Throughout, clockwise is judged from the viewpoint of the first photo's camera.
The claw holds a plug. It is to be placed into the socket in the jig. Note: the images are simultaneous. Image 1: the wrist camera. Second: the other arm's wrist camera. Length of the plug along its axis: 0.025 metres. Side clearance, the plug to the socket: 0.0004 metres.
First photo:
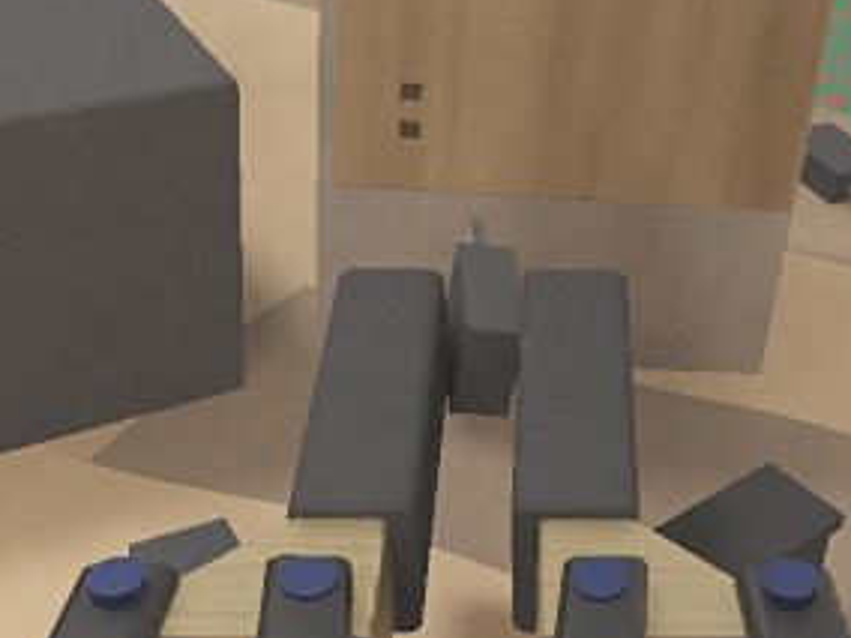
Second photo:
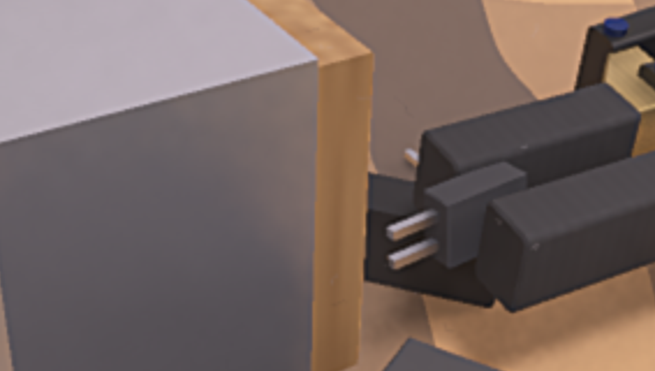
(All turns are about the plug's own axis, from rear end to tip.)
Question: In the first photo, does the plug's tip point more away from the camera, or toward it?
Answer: away
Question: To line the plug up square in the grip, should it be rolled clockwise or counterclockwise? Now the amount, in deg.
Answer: 12° counterclockwise
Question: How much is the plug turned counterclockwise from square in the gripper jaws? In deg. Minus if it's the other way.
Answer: -12
